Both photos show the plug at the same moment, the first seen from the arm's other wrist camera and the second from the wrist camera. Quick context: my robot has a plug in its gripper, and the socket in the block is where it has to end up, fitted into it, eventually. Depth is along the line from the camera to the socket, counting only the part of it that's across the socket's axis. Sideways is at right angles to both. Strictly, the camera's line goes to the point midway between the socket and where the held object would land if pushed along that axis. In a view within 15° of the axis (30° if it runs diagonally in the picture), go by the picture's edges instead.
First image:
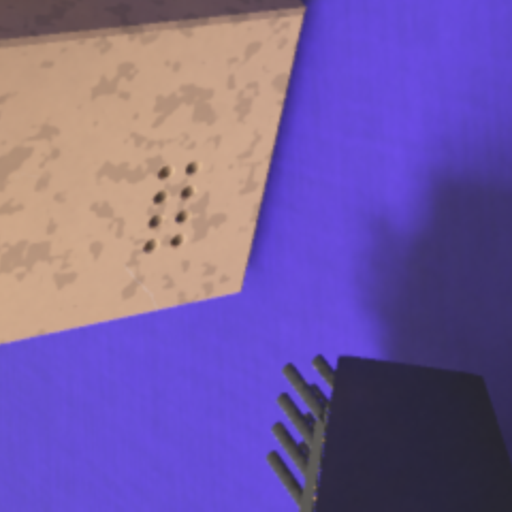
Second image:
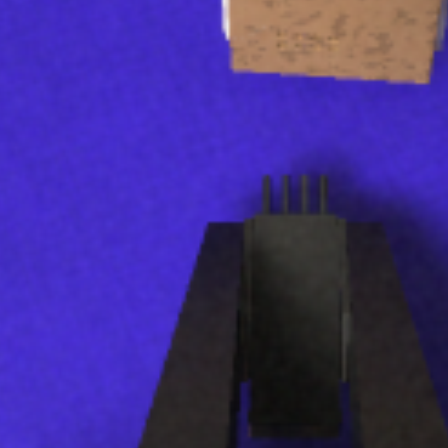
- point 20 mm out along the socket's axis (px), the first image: (276, 377)
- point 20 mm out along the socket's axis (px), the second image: (296, 161)
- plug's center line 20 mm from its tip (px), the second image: (295, 322)
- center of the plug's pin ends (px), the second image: (295, 180)
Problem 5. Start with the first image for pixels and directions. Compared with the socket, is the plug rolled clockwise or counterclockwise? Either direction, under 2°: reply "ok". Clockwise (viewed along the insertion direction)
ok
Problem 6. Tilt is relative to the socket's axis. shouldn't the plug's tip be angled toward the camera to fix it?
yes
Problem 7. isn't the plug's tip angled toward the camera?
no
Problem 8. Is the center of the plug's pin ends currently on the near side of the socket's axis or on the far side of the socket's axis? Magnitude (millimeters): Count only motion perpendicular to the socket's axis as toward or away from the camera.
0 mm
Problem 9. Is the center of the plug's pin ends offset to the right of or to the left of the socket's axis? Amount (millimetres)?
0 mm
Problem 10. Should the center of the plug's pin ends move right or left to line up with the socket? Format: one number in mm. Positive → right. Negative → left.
0
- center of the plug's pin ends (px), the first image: (294, 408)
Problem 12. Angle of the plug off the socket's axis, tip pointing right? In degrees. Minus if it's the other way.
-4.3
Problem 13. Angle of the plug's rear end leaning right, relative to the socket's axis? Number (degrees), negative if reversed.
4.3
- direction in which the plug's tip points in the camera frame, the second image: [0.00, -0.81, 0.58]
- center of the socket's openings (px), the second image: (307, 42)
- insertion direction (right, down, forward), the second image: [0.08, -0.79, 0.61]
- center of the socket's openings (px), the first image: (172, 207)
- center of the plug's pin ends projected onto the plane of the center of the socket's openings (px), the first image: (172, 207)
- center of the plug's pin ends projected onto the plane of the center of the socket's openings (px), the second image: (307, 42)
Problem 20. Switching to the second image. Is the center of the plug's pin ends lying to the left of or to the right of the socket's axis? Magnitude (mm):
0 mm
